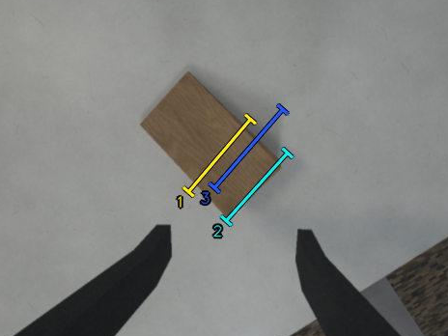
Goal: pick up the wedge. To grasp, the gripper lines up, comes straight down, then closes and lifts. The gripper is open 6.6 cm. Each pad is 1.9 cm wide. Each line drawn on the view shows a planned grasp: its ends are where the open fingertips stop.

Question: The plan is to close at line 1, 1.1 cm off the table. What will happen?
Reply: It's held firmly, and lifts cleanly.
